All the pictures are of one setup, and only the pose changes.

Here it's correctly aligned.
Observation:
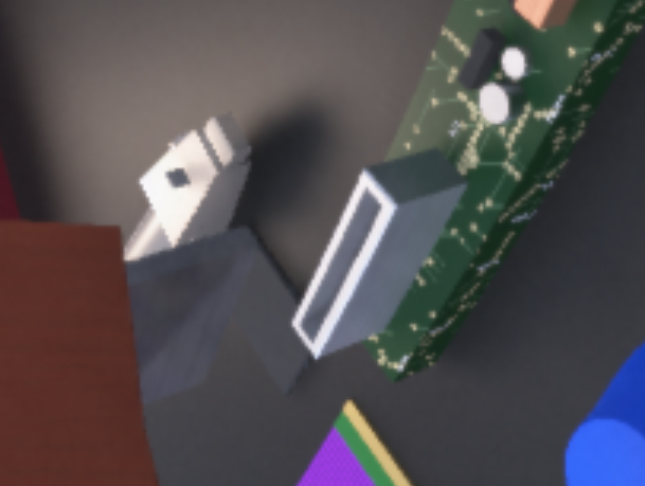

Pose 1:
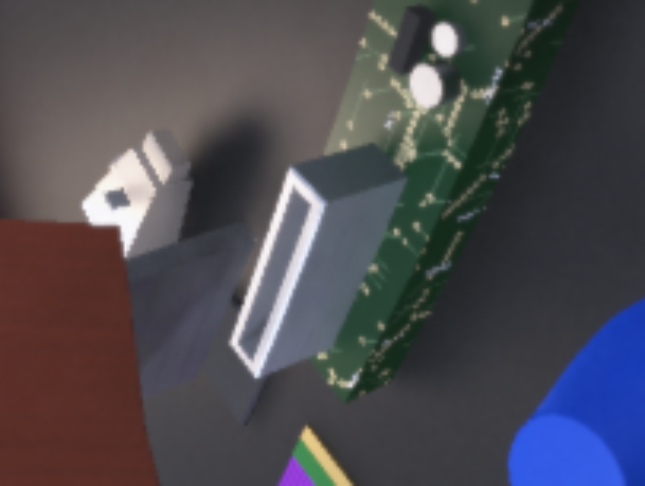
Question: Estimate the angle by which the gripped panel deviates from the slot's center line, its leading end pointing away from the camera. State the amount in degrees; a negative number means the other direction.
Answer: 3
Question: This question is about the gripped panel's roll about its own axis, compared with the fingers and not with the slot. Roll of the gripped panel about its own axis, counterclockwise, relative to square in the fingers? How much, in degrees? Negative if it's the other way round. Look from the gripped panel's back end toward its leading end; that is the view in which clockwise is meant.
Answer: 0
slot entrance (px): (271, 280)

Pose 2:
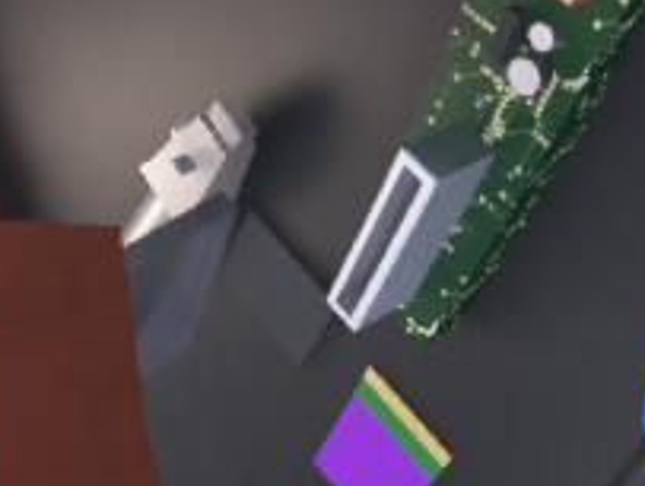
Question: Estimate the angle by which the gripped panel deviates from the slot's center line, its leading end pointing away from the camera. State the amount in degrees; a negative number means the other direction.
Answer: 3
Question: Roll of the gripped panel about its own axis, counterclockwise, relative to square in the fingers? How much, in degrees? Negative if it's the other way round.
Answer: 0
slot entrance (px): (376, 246)

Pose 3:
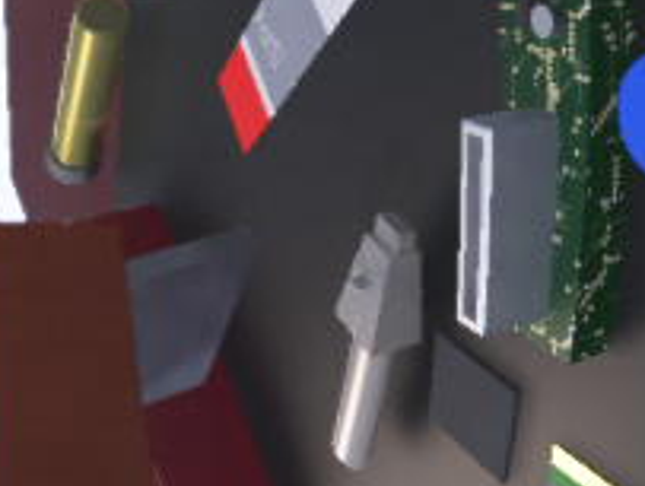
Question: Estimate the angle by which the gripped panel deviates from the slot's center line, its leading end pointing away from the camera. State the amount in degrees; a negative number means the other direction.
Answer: 10
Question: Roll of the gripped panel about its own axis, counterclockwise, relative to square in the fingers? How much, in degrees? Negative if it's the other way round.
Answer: 0
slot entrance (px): (472, 230)

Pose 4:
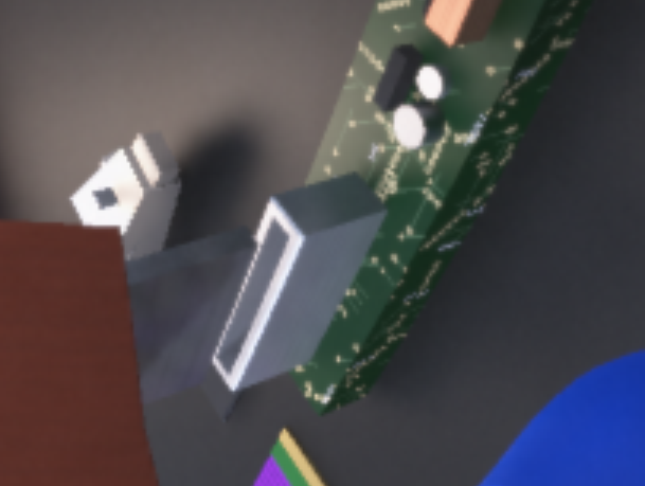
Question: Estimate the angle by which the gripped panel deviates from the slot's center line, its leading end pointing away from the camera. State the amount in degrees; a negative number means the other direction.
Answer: 0
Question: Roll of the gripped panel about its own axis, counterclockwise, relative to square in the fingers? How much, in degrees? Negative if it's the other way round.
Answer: 0
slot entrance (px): (249, 302)

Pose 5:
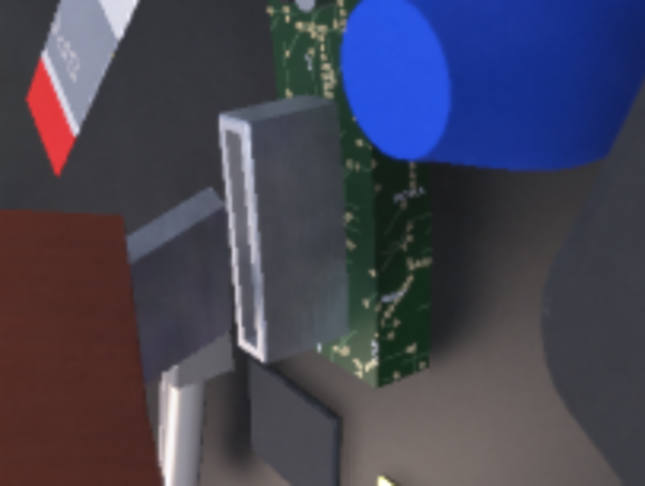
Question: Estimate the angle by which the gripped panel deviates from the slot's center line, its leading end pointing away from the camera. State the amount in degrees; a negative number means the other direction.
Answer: -9
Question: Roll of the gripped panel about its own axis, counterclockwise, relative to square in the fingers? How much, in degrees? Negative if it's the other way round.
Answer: 1
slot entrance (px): (242, 242)

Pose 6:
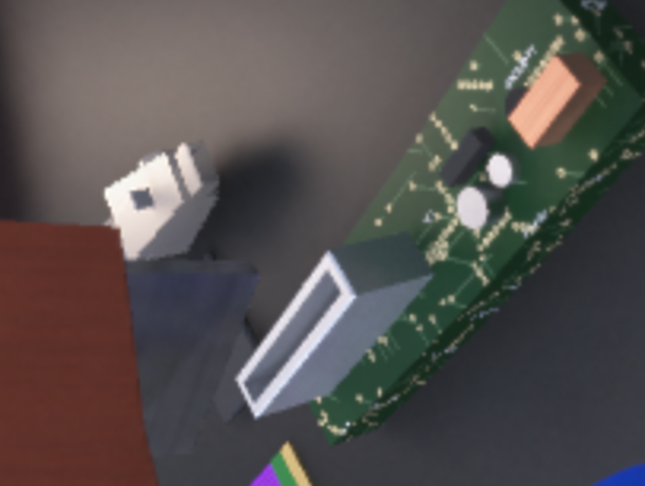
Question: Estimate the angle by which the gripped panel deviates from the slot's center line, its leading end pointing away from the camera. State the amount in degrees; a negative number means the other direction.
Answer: 4
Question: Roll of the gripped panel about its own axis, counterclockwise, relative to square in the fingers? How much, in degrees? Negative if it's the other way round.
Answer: 17
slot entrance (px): (288, 342)

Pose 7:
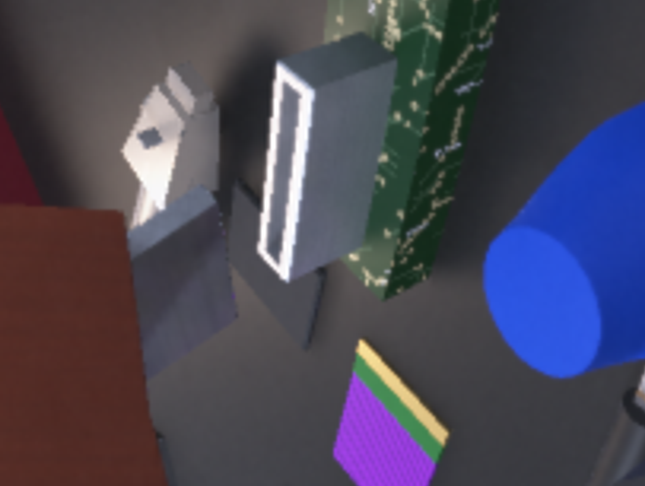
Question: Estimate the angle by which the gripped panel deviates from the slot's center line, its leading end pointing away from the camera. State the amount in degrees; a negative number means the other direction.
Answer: -11
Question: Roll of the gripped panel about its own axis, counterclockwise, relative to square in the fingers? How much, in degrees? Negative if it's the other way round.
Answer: 1
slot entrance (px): (281, 179)
